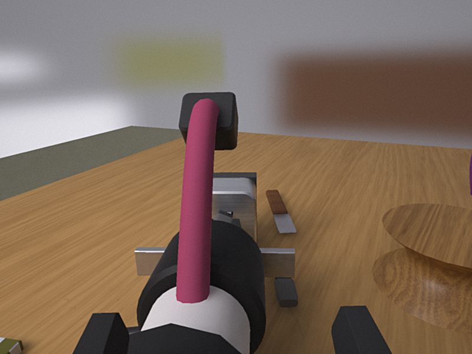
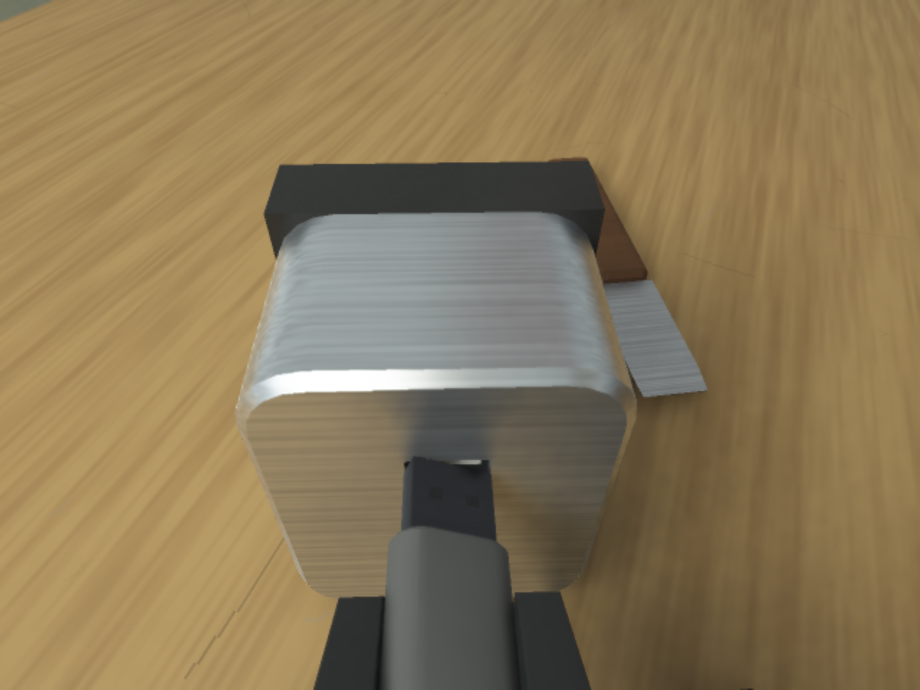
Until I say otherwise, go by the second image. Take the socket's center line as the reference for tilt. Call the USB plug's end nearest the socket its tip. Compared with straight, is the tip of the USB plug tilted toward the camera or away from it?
The tip is tilted 5° away from the camera.

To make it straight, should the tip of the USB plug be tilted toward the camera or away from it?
The tip should be tilted 5° toward the camera.

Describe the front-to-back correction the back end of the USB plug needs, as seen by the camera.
Leaning away from the camera

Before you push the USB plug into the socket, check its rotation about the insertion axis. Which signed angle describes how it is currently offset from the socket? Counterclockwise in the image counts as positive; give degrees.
-22°

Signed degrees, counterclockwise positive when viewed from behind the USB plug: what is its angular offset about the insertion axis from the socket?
-22

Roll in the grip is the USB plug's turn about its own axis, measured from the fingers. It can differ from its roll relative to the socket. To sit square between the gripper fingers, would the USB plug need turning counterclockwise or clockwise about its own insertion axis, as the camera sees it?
Counterclockwise

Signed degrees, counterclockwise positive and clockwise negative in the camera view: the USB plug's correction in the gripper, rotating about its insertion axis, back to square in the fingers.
22°
